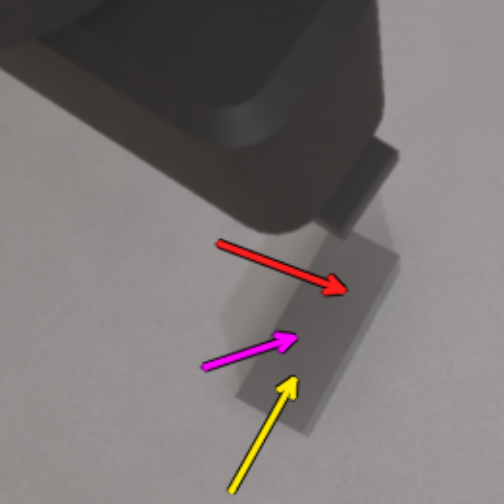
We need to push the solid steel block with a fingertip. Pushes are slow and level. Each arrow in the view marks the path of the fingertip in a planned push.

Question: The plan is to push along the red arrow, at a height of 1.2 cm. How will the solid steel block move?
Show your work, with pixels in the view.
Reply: The push goes from [219, 243] to [342, 290].
In the view, it goes mostly right.
The center of mass is at [321, 330].
The push's line passes above the center of mass.
Pushing right, above the center of mass, turns it clockwise.
Answer: It slides, and turns clockwise by about 40° (seen from above).
